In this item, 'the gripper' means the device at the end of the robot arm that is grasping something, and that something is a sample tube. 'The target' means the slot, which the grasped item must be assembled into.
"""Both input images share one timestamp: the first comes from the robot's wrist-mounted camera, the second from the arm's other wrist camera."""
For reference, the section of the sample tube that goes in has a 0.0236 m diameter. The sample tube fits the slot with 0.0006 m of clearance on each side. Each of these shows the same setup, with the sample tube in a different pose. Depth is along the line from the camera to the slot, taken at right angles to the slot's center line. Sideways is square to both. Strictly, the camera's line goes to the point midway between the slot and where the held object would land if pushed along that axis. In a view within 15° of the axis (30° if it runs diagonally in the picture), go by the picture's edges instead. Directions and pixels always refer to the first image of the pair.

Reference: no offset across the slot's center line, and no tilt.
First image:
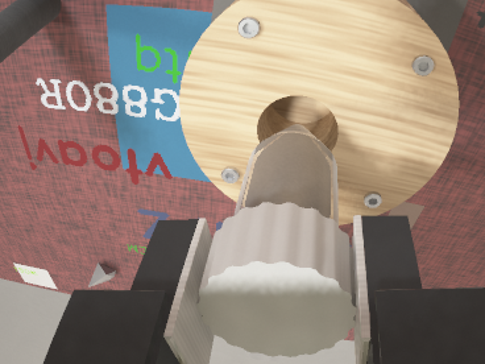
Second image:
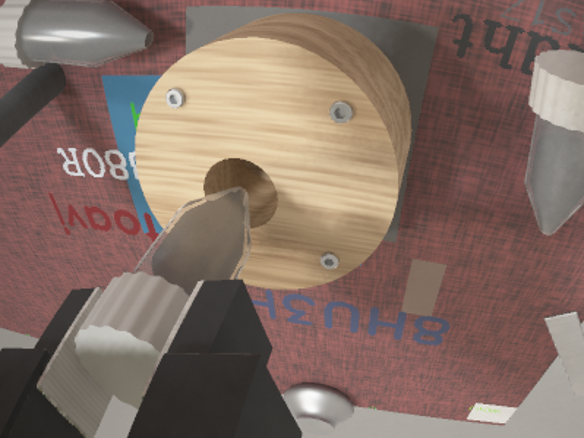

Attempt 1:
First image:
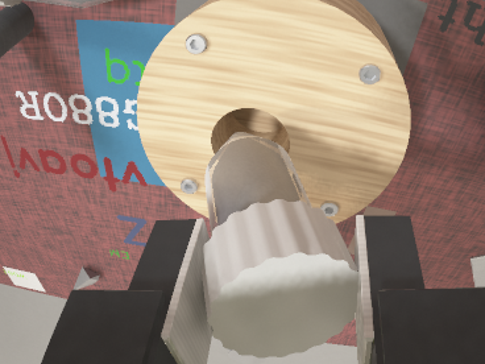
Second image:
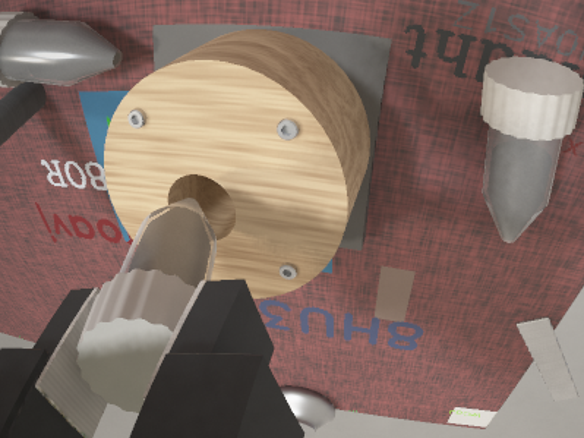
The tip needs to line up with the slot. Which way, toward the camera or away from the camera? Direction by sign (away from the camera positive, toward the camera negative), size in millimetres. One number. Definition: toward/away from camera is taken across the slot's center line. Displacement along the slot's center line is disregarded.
1.0

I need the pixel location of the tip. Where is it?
[239, 140]

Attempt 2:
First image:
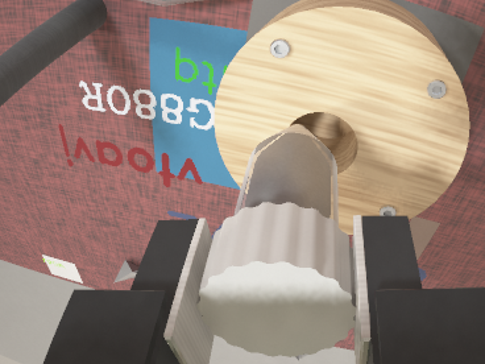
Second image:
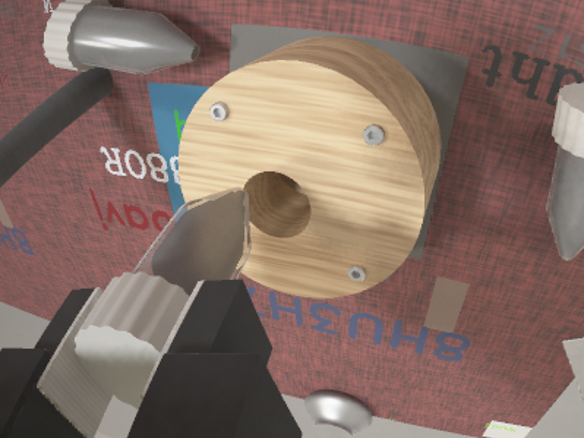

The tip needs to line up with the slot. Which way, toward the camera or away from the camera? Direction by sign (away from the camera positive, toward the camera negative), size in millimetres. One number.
7.6

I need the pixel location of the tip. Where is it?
[297, 132]

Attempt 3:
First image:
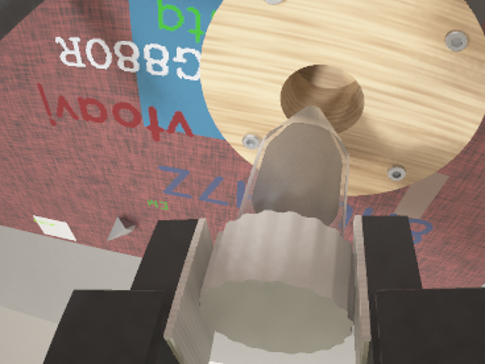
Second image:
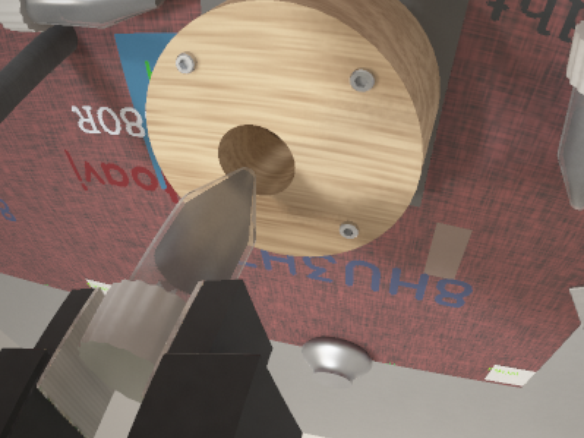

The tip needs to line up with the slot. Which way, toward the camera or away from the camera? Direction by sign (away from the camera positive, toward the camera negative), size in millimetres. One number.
-3.2

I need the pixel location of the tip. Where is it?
[312, 113]

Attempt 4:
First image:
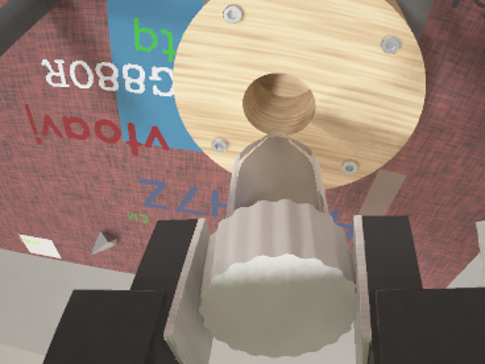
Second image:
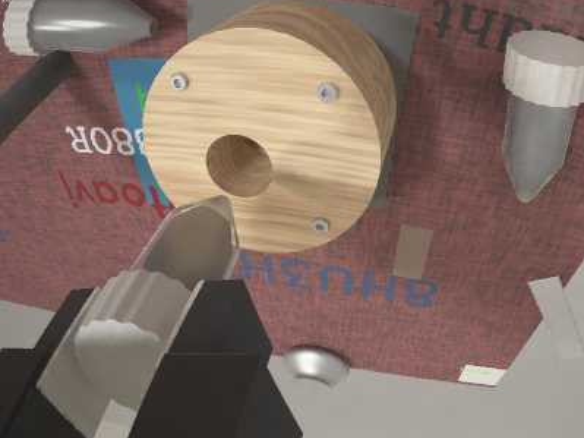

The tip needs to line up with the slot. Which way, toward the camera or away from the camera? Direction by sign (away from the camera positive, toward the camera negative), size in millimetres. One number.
-2.0

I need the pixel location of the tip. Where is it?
[276, 139]
